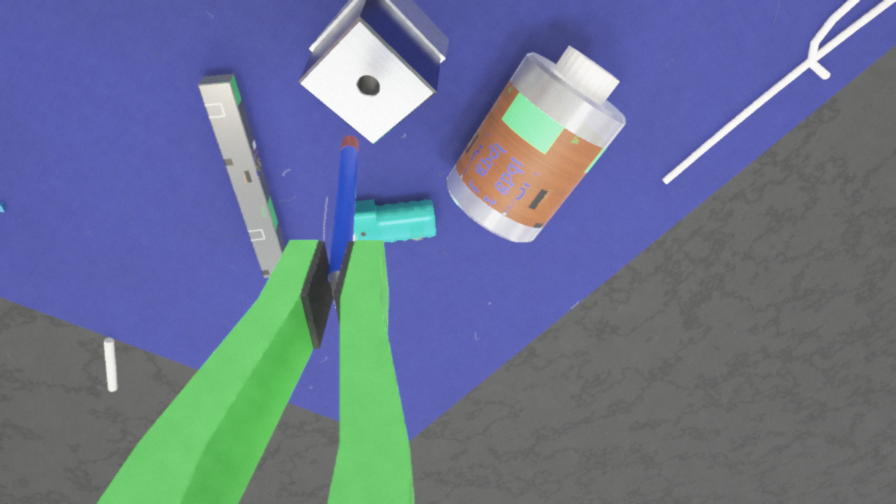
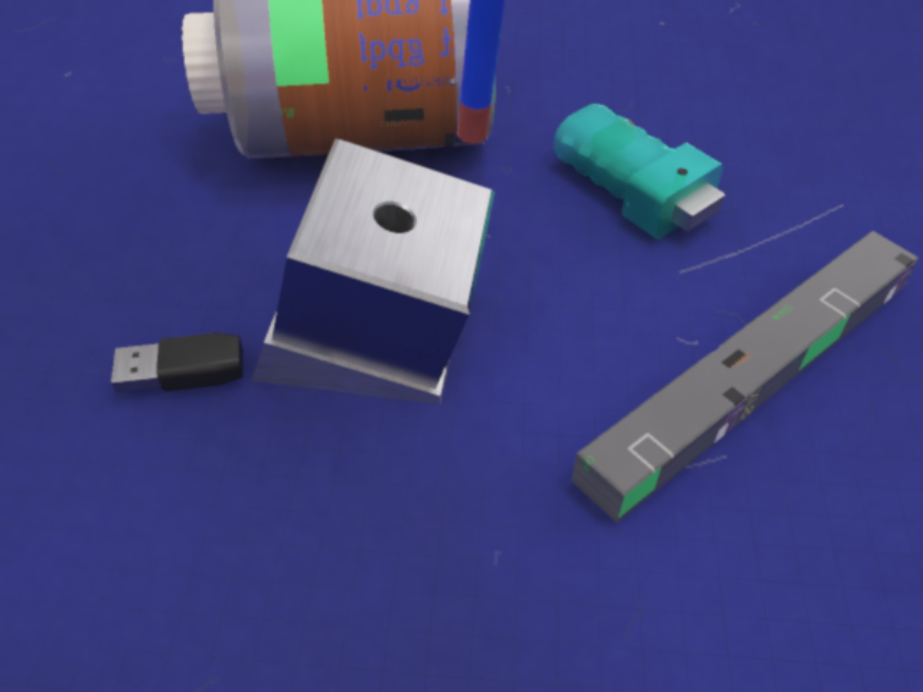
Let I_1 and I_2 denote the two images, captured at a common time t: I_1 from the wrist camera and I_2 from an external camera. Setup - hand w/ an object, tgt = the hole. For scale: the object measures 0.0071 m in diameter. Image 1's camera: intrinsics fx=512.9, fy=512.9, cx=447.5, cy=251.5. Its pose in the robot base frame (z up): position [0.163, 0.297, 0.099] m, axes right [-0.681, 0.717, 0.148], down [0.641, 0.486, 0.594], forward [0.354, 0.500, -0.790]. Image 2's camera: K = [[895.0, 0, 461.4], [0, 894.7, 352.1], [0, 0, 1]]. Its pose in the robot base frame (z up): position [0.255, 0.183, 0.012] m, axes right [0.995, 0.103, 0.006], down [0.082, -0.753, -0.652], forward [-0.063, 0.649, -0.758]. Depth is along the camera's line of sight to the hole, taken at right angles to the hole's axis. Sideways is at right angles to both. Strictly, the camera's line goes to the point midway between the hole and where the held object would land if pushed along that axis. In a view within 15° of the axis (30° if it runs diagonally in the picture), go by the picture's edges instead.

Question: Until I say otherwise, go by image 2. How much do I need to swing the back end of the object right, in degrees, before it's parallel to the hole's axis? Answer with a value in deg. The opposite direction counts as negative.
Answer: 11

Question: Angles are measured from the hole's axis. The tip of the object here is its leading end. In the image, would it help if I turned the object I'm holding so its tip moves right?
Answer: No

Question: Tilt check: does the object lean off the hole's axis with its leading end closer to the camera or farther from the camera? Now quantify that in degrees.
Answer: 1 degree closer

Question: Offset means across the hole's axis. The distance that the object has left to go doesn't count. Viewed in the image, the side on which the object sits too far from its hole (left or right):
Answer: Right

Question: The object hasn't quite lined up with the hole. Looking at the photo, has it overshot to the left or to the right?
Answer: It has overshot to the right.

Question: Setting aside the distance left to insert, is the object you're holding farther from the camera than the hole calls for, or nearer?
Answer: Farther
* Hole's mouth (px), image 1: (368, 86)
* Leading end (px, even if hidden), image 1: (350, 141)
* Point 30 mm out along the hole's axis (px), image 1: (357, 124)
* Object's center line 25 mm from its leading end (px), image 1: (348, 172)
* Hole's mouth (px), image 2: (394, 217)
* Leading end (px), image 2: (471, 137)
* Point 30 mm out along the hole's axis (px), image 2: (424, 121)
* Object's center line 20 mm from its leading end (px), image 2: (480, 59)
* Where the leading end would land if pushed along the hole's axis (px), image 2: (442, 218)
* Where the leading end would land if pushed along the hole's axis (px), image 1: (360, 108)

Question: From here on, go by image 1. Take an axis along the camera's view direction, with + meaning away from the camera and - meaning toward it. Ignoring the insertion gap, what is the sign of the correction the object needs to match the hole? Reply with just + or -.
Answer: -

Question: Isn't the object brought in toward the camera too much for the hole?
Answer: No
